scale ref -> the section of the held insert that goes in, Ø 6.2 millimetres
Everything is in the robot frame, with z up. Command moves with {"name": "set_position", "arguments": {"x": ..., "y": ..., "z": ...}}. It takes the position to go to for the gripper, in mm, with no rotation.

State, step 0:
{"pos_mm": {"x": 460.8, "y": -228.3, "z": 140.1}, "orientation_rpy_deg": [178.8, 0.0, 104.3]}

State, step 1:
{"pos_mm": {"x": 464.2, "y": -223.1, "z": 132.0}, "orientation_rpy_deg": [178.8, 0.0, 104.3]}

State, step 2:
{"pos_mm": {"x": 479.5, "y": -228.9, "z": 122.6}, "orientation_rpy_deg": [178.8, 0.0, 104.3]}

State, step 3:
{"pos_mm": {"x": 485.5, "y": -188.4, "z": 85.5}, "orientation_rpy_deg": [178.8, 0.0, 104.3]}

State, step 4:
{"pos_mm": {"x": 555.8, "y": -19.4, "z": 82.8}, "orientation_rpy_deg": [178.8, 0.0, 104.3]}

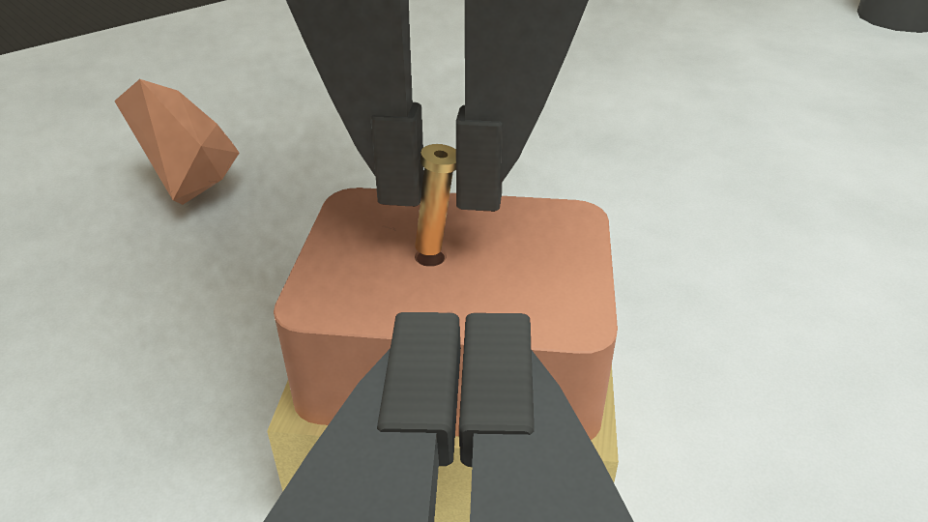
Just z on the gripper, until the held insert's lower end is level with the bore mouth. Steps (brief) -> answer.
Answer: Now at {"x": 555.8, "y": -19.4, "z": 82.8}
Move by {"x": 0.0, "y": 0.0, "z": -3.2}
x: 555.8 + 0.0 = 555.8
y: -19.4 + 0.0 = -19.4
z: 82.8 - 3.2 = 79.6
Answer: {"name": "set_position", "arguments": {"x": 555.8, "y": -19.4, "z": 79.6}}

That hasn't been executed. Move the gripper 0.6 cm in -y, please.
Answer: {"name": "set_position", "arguments": {"x": 555.8, "y": -25.4, "z": 82.8}}

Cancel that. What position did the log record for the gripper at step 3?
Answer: {"x": 485.5, "y": -188.4, "z": 85.5}
